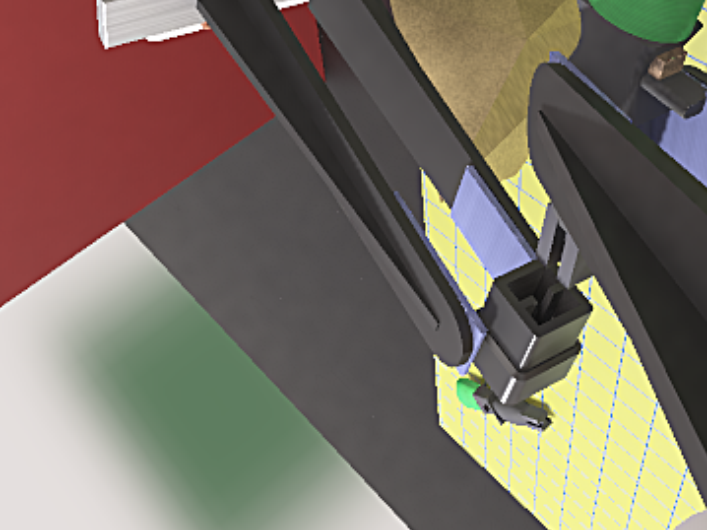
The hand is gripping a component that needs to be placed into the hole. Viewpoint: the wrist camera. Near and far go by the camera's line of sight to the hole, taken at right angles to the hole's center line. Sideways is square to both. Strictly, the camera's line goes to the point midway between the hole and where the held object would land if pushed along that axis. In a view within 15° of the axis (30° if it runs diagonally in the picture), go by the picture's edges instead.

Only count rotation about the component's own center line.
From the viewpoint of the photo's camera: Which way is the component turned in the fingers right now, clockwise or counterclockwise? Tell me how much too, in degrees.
30° counterclockwise

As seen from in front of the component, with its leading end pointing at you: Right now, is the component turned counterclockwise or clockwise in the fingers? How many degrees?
30° clockwise

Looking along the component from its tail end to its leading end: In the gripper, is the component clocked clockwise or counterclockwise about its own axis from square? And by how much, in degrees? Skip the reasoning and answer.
30° counterclockwise

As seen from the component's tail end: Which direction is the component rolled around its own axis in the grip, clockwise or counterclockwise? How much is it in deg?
30° counterclockwise
